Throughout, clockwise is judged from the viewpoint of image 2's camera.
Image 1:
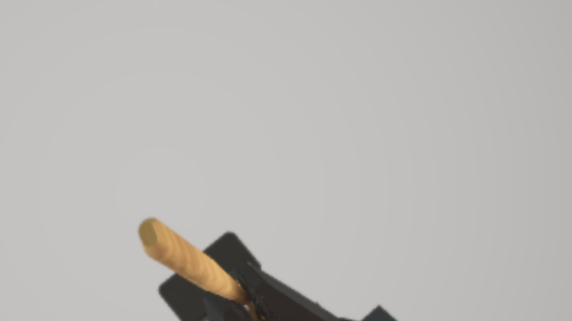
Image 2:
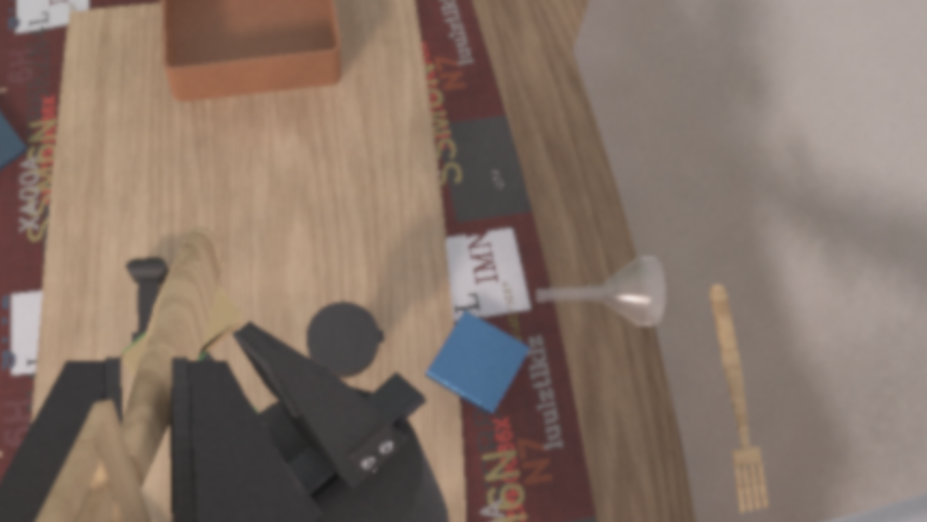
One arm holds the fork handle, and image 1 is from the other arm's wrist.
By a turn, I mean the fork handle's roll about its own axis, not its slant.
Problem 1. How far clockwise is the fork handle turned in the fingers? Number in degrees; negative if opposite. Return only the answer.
-16

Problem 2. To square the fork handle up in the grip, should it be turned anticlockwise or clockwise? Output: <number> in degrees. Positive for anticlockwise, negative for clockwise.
-16

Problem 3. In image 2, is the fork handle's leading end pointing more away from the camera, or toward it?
away
